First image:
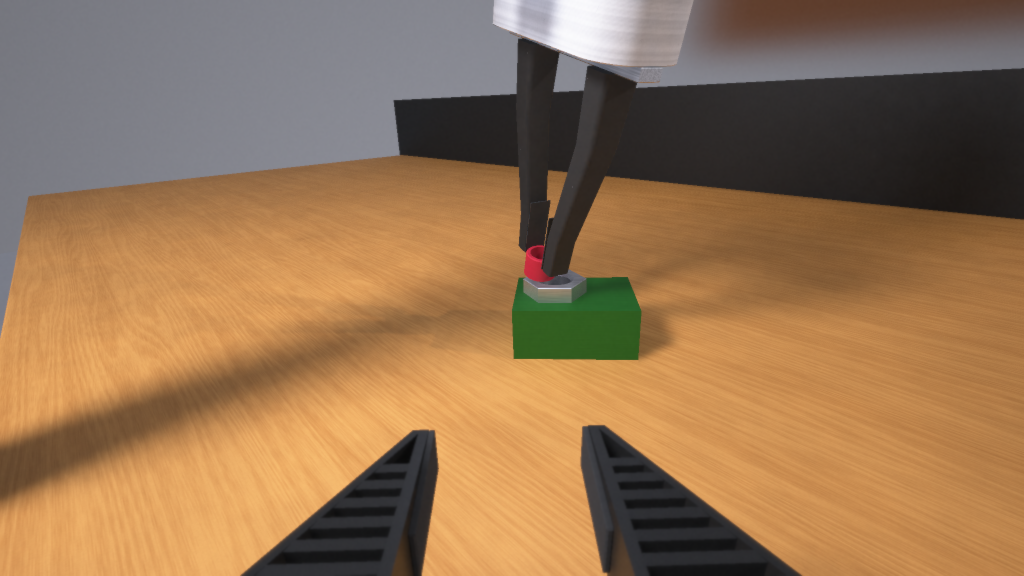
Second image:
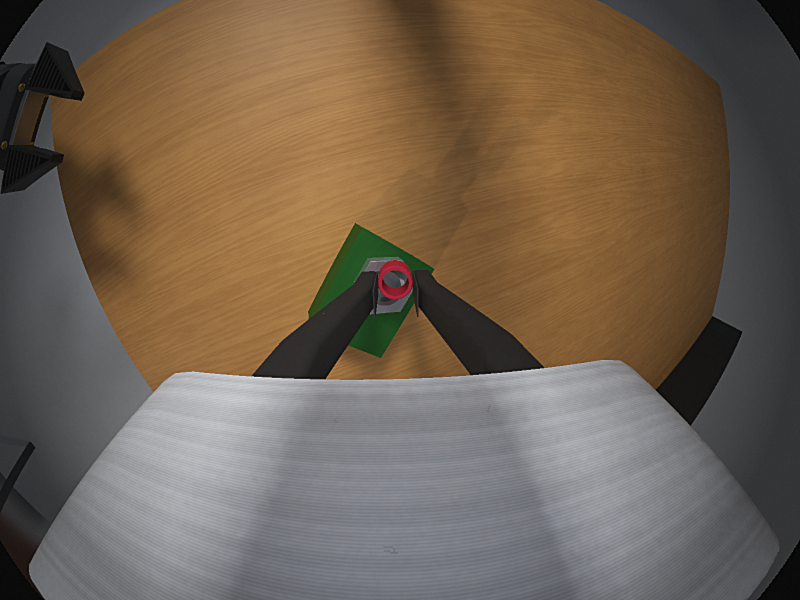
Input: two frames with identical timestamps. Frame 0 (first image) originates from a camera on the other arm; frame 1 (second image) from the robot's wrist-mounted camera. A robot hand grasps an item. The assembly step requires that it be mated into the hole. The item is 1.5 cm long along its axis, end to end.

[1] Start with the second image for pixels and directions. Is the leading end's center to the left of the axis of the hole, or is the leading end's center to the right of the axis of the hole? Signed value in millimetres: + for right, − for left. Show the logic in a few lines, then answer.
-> Leading end at (395, 275), hole at (386, 287)
Gap along the axis ≈ 4.0 mm
Pushed straight in, it lands at (393, 274)
Its miss has a component of 7.2 px right
Scale that way ≈ 1.51 px/mm
Offset = 7.2 / 1.51 = 4.8 mm
Answer: 4.8
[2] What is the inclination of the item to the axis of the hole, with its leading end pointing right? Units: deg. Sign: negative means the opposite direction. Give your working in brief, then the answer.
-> Leading end at (395, 275)
10 mm back along its center line: (395, 280)
If it were straight, that would be at (399, 280)
The difference has a component of 4.4 px left
At about 1.62 px/mm, that's 4.4 / 1.62 = 2.7 mm
Its rear end leans asin(2.7 / 10) = 16° that way, so its leading end points right
Answer: 16
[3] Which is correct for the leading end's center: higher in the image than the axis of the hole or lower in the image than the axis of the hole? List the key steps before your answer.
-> Leading end at (395, 275), hole at (386, 287)
Gap along the axis ≈ 4.0 mm
Pushed straight in, it lands at (393, 274)
Its miss has a component of 12.8 px toward the top of the picture
Scale that way ≈ 1.49 px/mm
Offset = 12.8 / 1.49 = 8.6 mm
Answer: Higher
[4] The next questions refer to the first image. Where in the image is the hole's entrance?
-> (554, 278)
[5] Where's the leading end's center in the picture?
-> (539, 272)
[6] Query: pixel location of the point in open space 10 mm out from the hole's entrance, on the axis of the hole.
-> (554, 263)
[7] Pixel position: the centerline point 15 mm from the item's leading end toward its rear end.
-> (542, 253)
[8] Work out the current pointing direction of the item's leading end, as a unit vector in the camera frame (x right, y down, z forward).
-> [-0.09, 0.81, 0.57]
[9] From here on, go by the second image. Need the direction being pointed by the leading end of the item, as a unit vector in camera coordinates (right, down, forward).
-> [-0.02, -0.36, 0.93]
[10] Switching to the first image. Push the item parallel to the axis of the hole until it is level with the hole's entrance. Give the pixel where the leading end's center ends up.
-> (539, 278)
